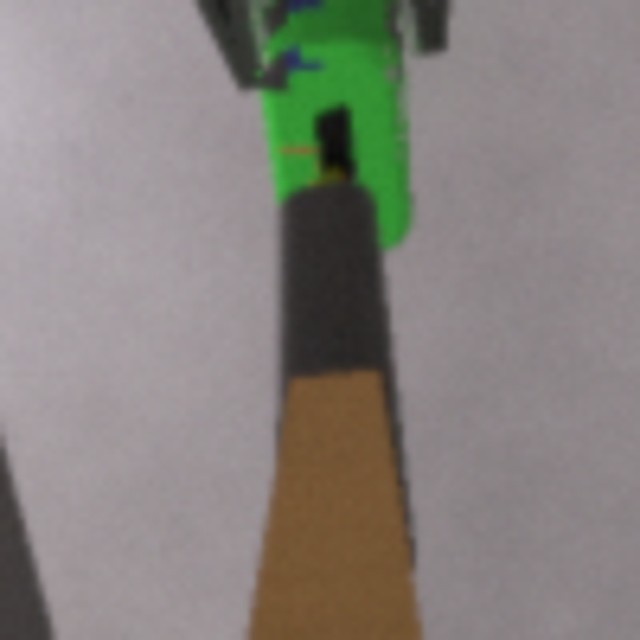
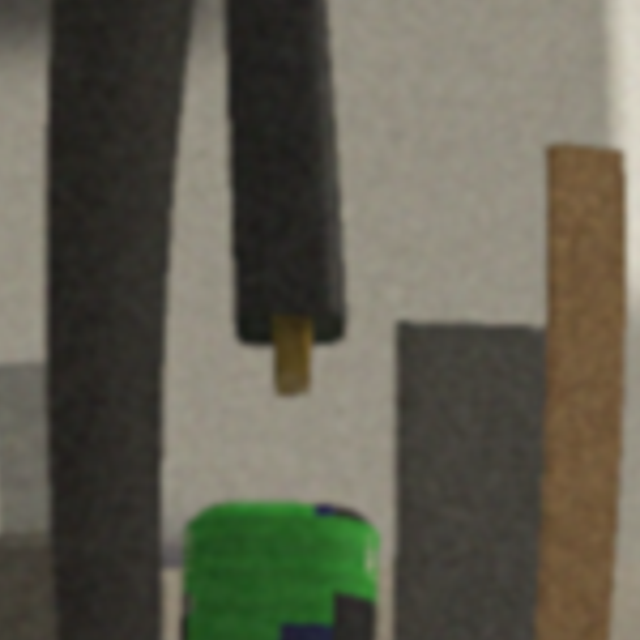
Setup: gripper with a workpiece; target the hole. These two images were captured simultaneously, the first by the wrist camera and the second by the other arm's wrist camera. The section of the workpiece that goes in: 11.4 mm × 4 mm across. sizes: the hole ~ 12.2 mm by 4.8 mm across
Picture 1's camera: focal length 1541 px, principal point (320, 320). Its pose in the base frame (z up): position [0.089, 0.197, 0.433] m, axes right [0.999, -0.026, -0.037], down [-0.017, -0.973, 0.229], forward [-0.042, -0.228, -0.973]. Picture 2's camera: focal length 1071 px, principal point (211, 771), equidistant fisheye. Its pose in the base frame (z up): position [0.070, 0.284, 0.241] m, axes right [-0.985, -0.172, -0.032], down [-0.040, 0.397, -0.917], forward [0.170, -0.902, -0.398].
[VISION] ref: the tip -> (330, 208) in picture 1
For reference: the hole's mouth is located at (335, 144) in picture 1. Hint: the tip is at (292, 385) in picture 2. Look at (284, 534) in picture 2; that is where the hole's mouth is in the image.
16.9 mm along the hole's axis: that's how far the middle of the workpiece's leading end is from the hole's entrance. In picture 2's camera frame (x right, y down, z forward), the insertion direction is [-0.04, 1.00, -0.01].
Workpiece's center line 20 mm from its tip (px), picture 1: (333, 282)
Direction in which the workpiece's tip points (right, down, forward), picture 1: [-0.02, -0.51, 0.86]
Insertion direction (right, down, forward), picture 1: [0.02, -0.61, 0.79]
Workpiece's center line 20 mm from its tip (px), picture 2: (286, 220)
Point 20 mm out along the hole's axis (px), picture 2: (289, 362)
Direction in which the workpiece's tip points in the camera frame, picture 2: [0.02, 0.99, 0.10]
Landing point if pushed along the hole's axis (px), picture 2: (288, 533)
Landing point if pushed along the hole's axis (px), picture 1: (332, 140)
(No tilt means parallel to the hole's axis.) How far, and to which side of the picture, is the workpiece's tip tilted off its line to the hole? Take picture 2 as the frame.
3° to the right
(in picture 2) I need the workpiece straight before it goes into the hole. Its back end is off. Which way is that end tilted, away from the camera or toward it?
Toward the camera.
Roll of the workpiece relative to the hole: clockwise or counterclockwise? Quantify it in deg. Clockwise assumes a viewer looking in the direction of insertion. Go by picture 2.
1° counterclockwise
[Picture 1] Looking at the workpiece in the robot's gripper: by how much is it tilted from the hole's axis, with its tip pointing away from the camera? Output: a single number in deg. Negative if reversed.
7
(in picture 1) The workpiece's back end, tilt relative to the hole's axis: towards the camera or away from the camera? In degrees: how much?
7° towards
